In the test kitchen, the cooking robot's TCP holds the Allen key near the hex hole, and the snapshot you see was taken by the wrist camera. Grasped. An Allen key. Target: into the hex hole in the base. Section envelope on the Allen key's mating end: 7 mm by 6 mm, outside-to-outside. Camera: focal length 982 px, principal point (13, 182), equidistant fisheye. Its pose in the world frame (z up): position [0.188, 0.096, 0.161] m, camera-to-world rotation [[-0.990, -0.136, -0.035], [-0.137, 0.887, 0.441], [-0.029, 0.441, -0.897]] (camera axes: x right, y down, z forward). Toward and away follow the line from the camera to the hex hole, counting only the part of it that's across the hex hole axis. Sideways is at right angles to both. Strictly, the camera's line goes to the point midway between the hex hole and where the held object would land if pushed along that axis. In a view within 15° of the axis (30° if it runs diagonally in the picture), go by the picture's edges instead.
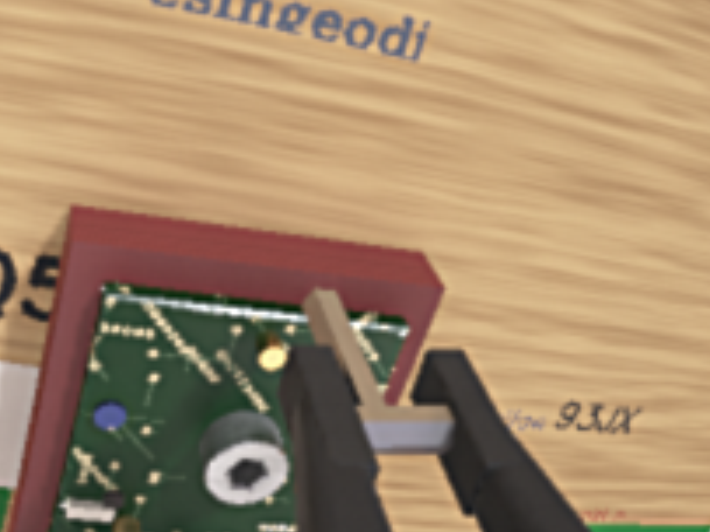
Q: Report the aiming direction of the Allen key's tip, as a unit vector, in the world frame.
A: [0.00, 0.00, -1.00]

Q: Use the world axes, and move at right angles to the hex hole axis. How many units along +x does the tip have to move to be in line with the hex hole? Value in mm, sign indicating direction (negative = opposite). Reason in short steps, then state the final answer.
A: Move right ≈ -21.1 mm, along [-0.87, -0.50, 0.00]
Move farther from the camera ≈ 34.2 mm, along [-0.50, 0.87, 0.00]
x: -21.1 × -0.87 + 34.2 × -0.5 = 1.3 mm
So: 1.3

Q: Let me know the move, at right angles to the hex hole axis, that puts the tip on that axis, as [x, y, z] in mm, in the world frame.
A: [1.2, 40.2, 0.0]

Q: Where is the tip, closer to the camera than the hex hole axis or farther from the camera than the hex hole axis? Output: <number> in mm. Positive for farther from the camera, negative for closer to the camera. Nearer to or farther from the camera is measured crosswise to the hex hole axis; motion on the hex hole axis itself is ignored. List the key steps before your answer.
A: Tip at (320, 304), hex hole at (247, 475)
Gap along the axis ≈ 2.0 mm
Pushed straight in, it lands at (317, 297)
Its miss has a component of 146.1 px closer to the camera
Scale that way ≈ 4.27 px/mm
Offset = 146.1 / 4.27 = 34.2 mm
So: -34.2

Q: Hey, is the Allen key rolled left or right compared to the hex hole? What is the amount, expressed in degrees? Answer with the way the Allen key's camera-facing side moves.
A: Can't tell exactly from this view: somewhere between 25 degrees left and 7 degrees right. I'd look again from closer, or from another side.

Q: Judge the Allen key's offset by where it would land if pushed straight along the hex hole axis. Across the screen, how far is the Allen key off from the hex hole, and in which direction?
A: 21.1 mm to the right

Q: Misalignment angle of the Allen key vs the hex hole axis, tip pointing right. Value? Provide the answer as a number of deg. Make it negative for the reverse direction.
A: 0

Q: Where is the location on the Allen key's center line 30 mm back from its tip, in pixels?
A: (368, 421)

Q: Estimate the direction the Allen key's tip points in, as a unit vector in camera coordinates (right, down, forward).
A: [0.03, -0.44, 0.90]

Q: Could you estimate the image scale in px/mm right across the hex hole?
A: 5.3

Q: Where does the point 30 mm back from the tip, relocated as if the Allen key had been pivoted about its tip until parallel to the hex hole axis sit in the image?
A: (368, 421)
